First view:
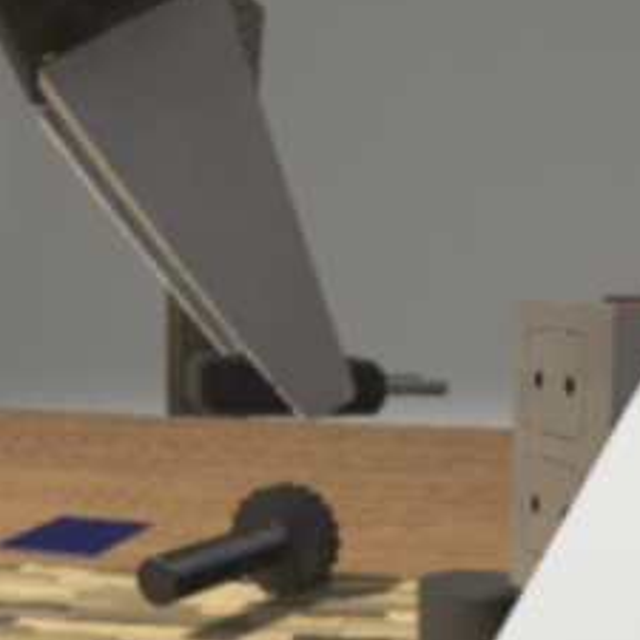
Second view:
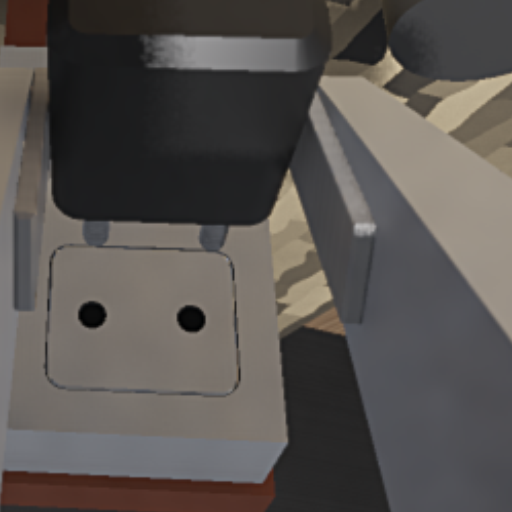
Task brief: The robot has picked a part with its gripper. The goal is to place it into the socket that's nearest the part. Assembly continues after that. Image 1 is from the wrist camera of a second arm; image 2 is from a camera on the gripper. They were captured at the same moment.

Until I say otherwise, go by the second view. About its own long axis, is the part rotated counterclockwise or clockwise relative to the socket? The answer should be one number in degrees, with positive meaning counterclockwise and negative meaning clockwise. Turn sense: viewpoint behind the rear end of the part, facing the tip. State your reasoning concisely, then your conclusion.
Across its tip, its midline runs from (83, 235) to (224, 240)
Matched to the socket, that would run from (83, 235) to (224, 240)
So it's rolled about 0°
So: 0
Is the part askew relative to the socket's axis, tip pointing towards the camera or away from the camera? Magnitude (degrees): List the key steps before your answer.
Tip at (153, 238)
50 mm back along its center line: (179, 70)
If it were straight, that would be at (178, 67)
The difference has a component of 2.1 px towards the camera
At about 6.52 px/mm, that's 2.1 / 6.52 = 0.3 mm
Its rear end leans asin(0.3 / 50) = 0° that way
So: 0°
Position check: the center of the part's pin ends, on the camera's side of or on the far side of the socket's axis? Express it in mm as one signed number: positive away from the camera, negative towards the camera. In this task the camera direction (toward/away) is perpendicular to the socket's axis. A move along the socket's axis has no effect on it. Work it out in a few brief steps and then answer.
The second view: tip at (153, 238), socket at (141, 316)
The first view: tip at (433, 384), socket at (553, 382)
Let g be the gap along the axis, d the offset away from the second view's camera, and s the offset to the right in the second view
s ≈ 0.0 mm
In the second view it looks 12.8 mm out along the axis: 0.36 g + 0.93 d = 12.8
In the first view it looks 31.5 mm out along the axis: 0.89 g + 0.11 d + 0.44 s = 31.5
Solving: g = 35.4 mm, d = 0.1 mm
So: 0.1
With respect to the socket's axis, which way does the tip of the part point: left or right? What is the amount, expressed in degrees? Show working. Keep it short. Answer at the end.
Tip at (153, 238)
50 mm back along its center line: (179, 70)
If it were straight, that would be at (178, 67)
The difference has a component of 1.4 px right
At about 8.04 px/mm, that's 1.4 / 8.04 = 0.2 mm
Its rear end leans asin(0.2 / 50) = 0° that way
So: 0°
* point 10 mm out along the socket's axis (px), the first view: (520, 383)
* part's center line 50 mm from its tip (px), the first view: (245, 384)
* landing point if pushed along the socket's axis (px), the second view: (141, 316)
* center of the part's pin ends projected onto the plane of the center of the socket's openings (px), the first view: (553, 382)
